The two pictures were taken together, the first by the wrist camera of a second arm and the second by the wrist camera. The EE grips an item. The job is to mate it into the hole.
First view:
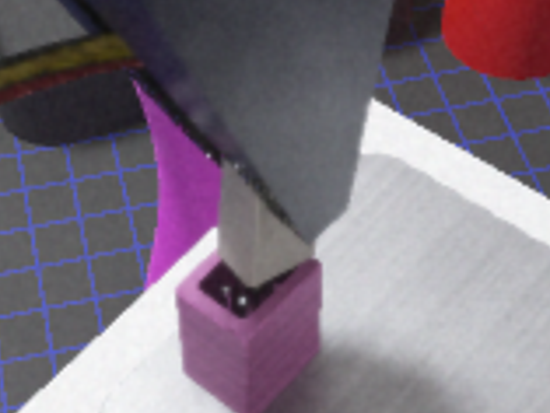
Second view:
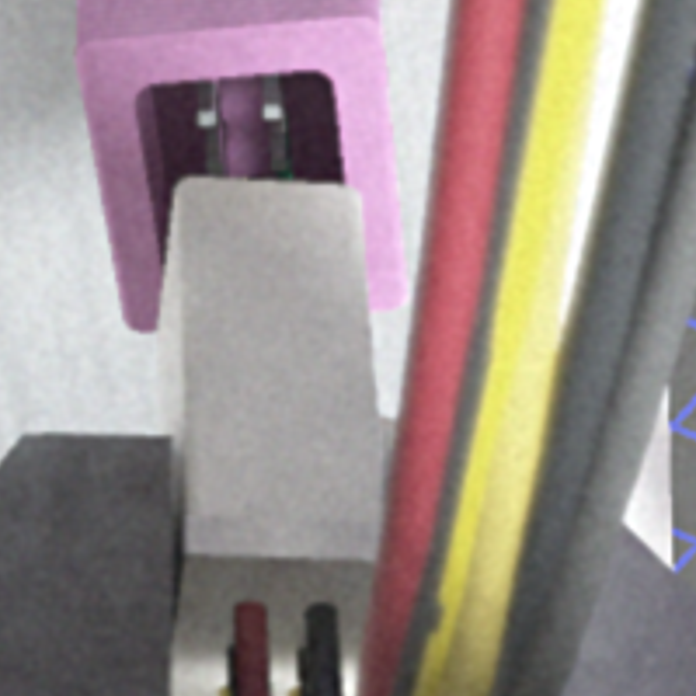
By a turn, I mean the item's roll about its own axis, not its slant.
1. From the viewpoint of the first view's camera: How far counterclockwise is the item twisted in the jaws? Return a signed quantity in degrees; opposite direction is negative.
-3.9

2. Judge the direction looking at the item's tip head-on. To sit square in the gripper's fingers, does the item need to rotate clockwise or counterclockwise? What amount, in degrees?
Clockwise, 3.9 degrees

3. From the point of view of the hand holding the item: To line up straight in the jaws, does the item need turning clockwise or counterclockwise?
Counterclockwise
